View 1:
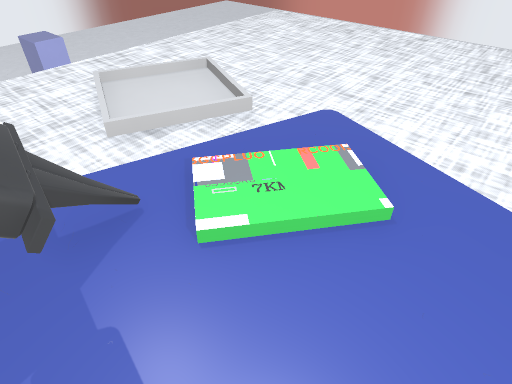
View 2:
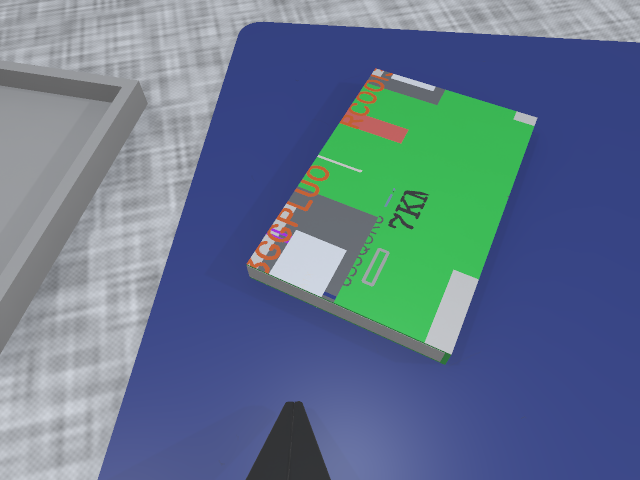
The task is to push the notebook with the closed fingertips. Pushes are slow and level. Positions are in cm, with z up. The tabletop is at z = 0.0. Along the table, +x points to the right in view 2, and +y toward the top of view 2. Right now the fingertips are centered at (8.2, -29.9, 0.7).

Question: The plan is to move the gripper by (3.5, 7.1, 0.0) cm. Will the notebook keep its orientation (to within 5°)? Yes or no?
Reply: Yes

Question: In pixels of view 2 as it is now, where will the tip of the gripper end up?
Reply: (383, 230)

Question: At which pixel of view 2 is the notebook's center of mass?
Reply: (404, 191)

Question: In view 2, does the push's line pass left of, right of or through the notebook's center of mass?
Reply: Through it
